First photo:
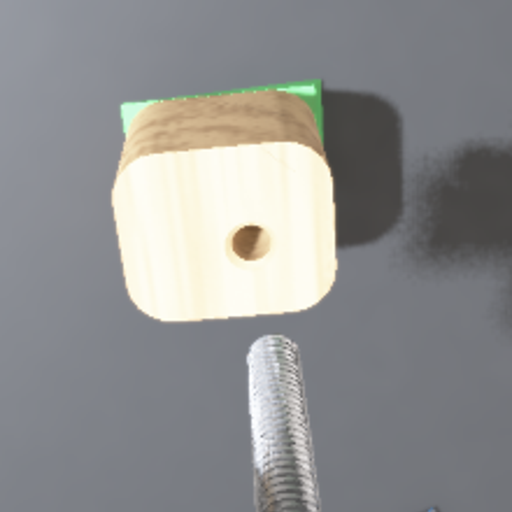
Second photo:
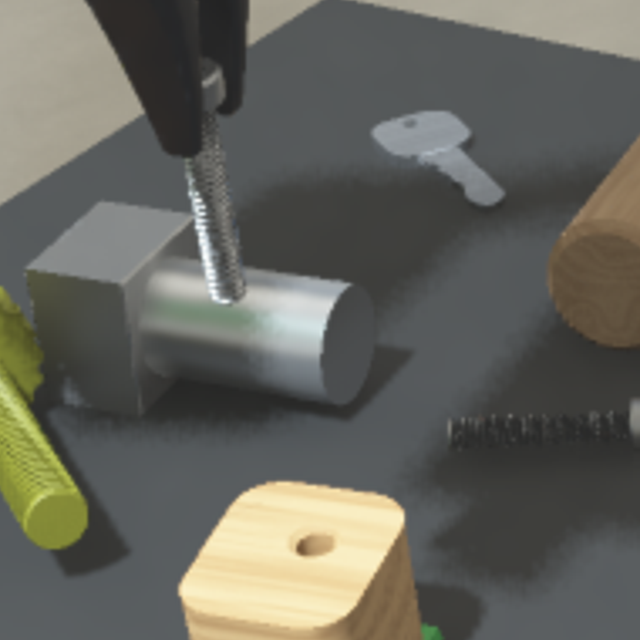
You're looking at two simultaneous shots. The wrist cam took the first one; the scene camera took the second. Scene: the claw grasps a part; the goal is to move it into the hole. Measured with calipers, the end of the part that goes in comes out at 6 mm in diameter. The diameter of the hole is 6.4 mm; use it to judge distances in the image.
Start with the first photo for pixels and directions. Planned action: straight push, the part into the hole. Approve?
No. Shift the part 1.6 mm left and 7.9 mm to the far side. Then push it straight in.
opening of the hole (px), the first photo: (251, 246)
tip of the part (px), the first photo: (273, 354)
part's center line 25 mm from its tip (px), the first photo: (287, 506)
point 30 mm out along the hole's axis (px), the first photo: (259, 347)
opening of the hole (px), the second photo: (314, 540)
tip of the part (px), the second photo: (228, 294)
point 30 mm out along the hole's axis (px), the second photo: (286, 384)
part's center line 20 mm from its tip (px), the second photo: (207, 178)
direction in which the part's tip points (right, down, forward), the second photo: [0.12, 0.69, 0.71]
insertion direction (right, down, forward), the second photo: [0.13, 0.70, 0.71]
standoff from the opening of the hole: 44.1 mm
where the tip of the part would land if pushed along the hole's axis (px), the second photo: (273, 527)
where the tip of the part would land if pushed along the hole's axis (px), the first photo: (258, 200)

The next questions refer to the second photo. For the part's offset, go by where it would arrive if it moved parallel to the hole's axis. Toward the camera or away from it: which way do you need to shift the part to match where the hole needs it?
Toward

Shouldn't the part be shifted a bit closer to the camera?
Yes
